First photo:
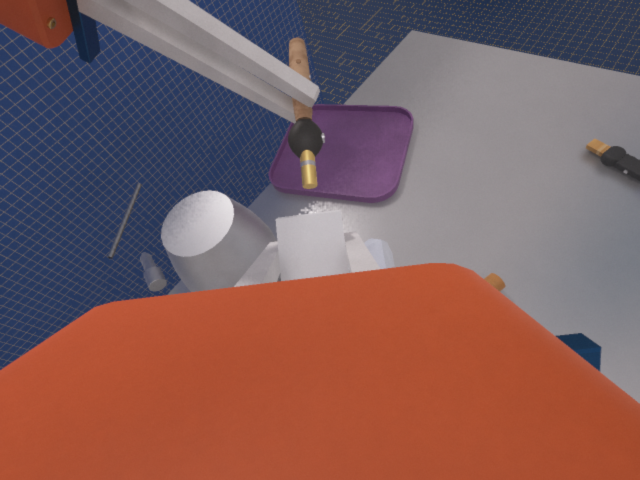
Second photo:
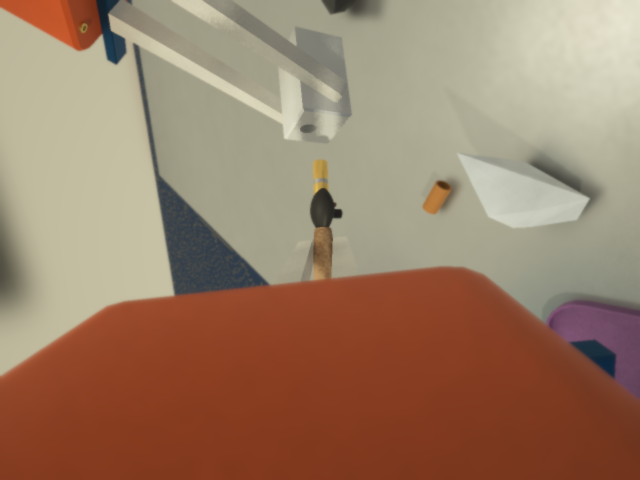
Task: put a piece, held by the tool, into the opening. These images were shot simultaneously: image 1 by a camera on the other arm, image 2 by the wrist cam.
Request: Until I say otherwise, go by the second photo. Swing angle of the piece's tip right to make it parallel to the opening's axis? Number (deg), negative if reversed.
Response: -3

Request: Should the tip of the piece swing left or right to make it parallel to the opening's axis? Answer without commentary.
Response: left

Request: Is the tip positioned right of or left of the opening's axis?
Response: right

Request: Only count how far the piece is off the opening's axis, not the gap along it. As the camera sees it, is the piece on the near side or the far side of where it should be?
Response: the far side
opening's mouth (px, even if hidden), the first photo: (312, 218)
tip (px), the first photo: (310, 186)
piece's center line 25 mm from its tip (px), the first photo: (305, 139)
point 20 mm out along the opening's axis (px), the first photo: (307, 178)
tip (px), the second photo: (320, 162)
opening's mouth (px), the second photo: (308, 128)
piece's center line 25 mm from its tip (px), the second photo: (322, 209)
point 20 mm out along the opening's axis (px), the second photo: (311, 165)
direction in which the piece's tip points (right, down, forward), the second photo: [-0.04, -0.97, 0.23]
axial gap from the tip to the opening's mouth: 18.0 mm
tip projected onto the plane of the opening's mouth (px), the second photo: (316, 130)
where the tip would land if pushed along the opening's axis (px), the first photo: (314, 221)

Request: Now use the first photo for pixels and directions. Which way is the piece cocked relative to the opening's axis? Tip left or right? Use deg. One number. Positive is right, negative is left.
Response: -1

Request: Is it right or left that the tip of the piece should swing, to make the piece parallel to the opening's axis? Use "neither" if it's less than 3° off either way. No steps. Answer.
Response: neither
